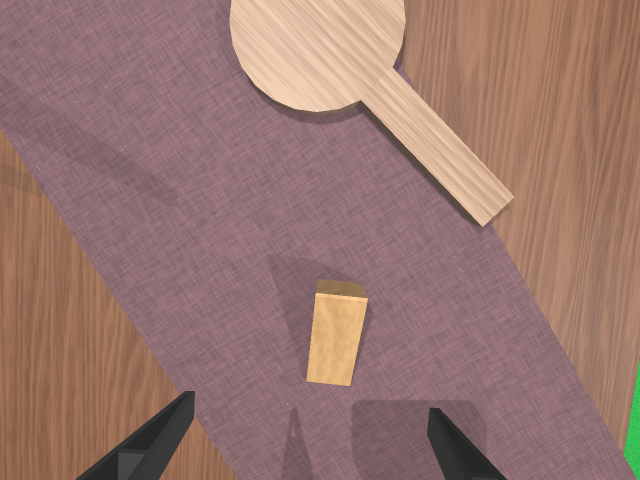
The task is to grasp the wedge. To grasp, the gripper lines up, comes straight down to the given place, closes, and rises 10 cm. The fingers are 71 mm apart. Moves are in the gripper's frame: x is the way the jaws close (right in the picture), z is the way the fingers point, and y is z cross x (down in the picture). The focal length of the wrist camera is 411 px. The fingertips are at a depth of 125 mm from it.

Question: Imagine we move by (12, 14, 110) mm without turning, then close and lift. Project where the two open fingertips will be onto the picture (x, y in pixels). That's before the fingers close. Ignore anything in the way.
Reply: (275, 331) and (398, 340)

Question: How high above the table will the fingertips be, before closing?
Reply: 37 mm

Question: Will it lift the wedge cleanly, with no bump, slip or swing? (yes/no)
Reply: no

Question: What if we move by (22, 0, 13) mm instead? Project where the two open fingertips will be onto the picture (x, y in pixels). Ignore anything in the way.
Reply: (273, 389) and (485, 403)

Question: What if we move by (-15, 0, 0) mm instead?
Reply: (146, 401) and (380, 417)
